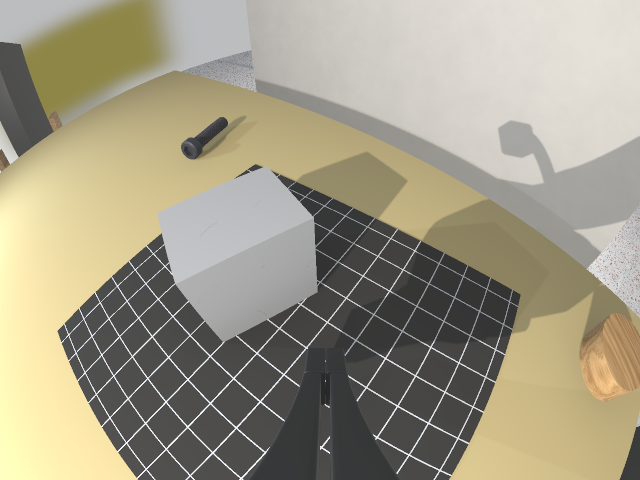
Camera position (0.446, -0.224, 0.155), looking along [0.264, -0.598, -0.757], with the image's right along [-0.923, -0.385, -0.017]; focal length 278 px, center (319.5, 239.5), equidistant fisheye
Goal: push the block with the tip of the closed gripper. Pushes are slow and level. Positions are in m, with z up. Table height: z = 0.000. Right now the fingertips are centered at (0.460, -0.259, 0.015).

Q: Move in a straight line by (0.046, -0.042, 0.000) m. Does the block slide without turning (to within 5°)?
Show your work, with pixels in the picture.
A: The push goes from (325, 364) to (281, 272).
In the picture, it goes mostly up.
The center of mass is at (241, 256). Projected to the push's height, it's at (248, 274).
The push's line passes right of the center of mass.
Pushing up, right of the center of mass, turns it counterclockwise.
Answer: No

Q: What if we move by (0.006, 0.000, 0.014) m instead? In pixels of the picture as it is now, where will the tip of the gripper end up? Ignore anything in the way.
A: (314, 351)

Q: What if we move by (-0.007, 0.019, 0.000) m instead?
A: (323, 402)

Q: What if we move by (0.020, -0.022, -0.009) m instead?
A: (308, 321)

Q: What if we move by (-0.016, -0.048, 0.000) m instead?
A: (382, 297)

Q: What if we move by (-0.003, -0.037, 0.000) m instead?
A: (354, 306)
